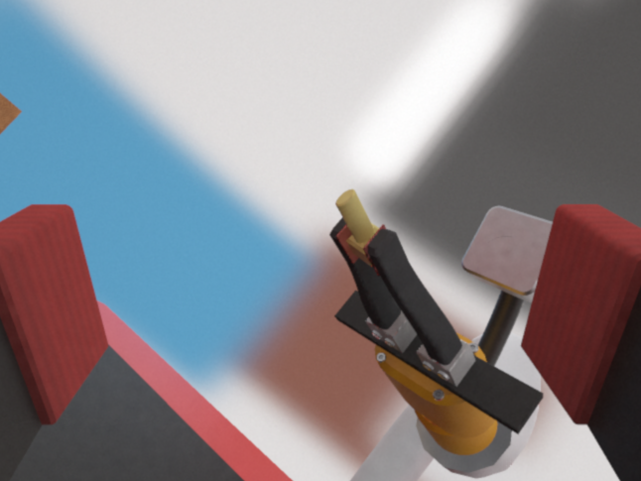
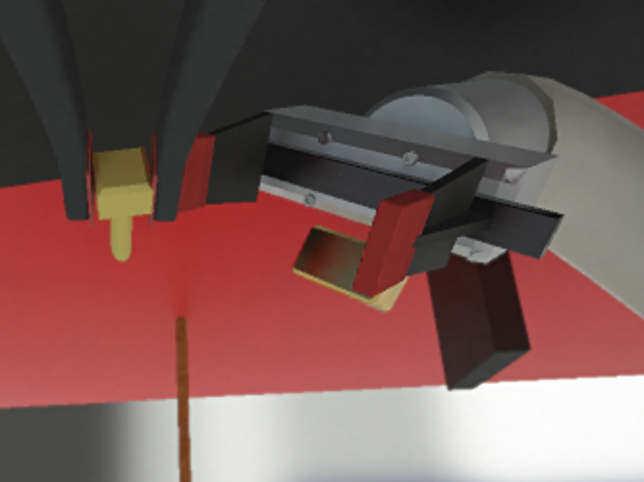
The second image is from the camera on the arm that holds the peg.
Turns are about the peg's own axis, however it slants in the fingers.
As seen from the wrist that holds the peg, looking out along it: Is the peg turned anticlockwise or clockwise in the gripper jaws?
anticlockwise
